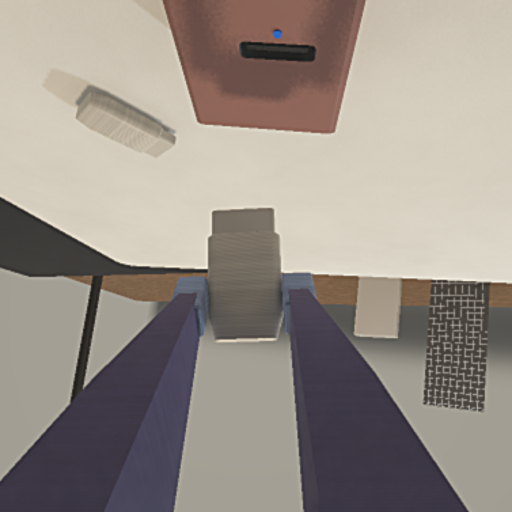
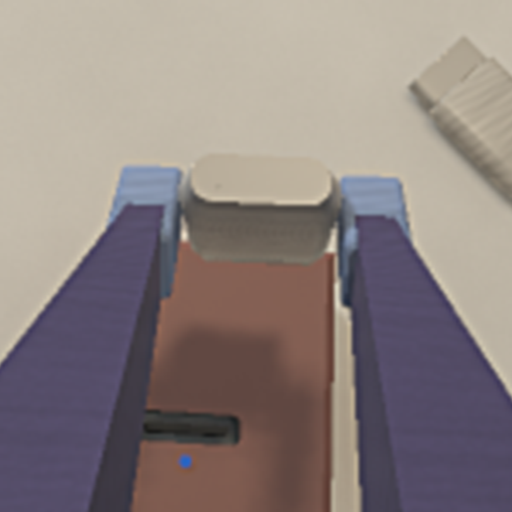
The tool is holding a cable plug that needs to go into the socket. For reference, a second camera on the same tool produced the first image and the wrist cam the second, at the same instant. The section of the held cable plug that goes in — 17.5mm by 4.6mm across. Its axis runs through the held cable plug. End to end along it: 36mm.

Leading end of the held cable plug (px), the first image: (243, 211)
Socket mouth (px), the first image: (277, 51)
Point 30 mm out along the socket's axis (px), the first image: (261, 172)
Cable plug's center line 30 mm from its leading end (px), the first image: (245, 317)
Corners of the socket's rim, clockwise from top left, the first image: (238, 41), (317, 45), (315, 62), (240, 57)
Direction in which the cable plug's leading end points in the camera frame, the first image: [-0.02, -0.99, 0.16]
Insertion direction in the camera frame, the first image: [0.13, -0.98, 0.14]
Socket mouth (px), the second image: (187, 427)
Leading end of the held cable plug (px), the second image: (258, 248)
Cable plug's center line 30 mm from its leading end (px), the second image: (260, 193)
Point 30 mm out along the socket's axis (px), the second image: (208, 412)
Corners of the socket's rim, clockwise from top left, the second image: (134, 408), (241, 415), (239, 446), (132, 440)
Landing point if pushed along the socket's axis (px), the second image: (231, 286)
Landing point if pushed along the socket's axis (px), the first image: (255, 116)
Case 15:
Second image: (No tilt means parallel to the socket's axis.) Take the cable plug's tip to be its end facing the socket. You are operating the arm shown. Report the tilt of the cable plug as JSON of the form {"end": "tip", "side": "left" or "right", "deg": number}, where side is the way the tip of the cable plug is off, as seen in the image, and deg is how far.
{"end": "tip", "side": "right", "deg": 9}
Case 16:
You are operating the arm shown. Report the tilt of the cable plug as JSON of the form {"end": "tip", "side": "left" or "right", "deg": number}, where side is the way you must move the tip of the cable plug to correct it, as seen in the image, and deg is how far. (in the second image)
{"end": "tip", "side": "left", "deg": 9}
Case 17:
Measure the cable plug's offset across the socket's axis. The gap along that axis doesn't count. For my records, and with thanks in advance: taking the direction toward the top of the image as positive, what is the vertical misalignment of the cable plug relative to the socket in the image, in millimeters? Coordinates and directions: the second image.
+23.8 mm
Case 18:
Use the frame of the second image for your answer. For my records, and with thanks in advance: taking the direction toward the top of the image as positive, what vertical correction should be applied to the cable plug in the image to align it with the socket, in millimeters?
-23.8 mm
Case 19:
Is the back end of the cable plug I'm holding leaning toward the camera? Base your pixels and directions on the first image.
Yes.
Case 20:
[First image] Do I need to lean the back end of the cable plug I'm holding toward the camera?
No.
